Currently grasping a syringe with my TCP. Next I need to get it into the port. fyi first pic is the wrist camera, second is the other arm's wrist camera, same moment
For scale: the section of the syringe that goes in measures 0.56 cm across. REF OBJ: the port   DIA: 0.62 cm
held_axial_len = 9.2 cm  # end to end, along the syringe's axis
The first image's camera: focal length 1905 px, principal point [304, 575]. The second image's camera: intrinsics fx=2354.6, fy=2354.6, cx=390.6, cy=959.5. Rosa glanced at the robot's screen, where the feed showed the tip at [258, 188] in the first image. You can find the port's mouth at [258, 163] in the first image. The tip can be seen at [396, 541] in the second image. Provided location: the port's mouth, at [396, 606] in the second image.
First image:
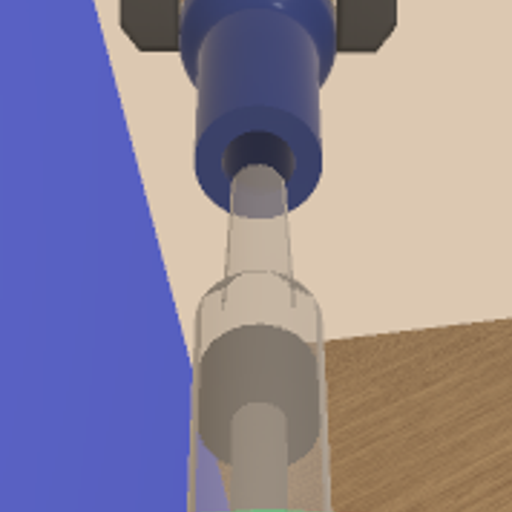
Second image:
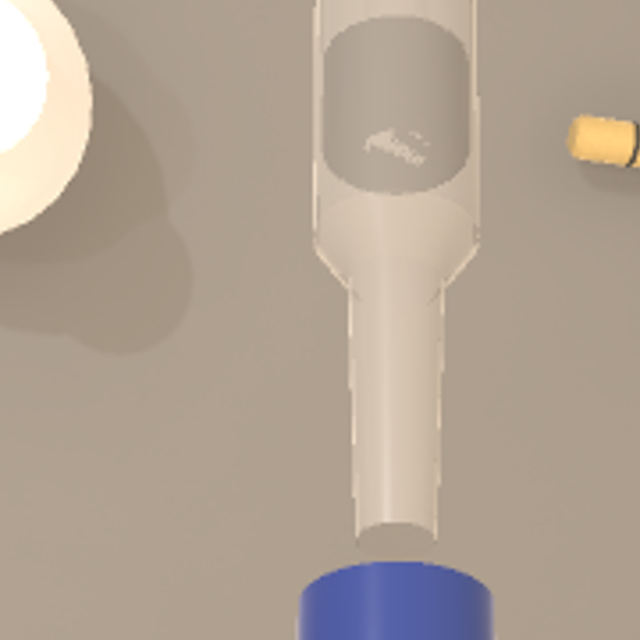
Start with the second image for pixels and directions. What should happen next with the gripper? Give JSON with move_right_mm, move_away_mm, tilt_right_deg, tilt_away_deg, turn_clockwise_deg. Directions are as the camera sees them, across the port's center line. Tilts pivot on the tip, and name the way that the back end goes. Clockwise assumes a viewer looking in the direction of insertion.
{"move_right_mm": 0.0, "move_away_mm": 0.0, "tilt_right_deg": 0, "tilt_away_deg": 0, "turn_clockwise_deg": 0}
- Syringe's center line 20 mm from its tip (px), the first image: [258, 327]
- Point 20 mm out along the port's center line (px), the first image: [258, 297]
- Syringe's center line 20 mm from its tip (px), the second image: [396, 233]
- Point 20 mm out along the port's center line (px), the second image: [396, 293]
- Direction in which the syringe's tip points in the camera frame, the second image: [0.00, 0.95, -0.30]
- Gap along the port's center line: 4.0 mm
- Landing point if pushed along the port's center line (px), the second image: [396, 606]
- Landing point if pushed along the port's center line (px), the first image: [258, 163]
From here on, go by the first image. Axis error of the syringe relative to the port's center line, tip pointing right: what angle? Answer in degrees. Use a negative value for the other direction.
0.0
